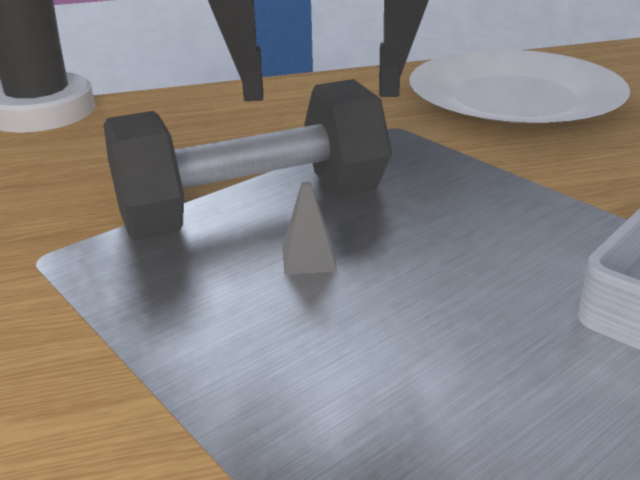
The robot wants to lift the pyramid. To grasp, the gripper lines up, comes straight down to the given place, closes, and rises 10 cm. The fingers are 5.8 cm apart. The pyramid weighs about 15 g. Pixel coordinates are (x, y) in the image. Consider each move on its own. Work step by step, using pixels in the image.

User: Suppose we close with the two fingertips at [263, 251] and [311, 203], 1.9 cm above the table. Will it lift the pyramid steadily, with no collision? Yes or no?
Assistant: Way in: clear.
The fingers overlap it by 0.9 cm from their tips.
They meet a corner or a slope.
That's too steep for friction to hold.
Answer: No

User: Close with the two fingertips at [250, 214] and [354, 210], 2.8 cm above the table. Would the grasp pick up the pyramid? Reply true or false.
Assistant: Way in: clear.
The fingers overlap it by 1.9 cm from their tips.
Width at the pads: 1.4 cm
Once gripped, the pads press on it about 15° from head-on.
Weight: about 15 g
Center of mass: [308, 237], 0.5 cm horizontally from the middle of where it's gripped
The pads can hold that.
Answer: true

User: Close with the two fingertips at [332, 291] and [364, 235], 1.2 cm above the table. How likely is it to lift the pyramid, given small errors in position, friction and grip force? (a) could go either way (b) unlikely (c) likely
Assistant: Way in: clear.
Between the pads: nothing. They close 1.2 cm to the side of it.
Answer: b

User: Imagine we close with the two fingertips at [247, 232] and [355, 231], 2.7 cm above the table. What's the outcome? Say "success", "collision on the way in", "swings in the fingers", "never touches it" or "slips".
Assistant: Way in: clear.
Between the pads: nothing. They close 0.6 cm to the side of it.
Answer: never touches it
